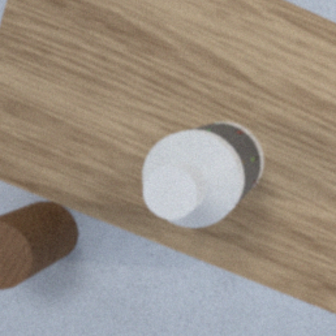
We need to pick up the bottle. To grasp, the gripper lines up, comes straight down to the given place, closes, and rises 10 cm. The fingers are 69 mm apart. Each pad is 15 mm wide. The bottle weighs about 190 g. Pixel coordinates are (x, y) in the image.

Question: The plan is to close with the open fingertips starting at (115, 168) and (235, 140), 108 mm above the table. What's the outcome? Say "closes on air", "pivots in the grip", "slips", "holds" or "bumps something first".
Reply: slips
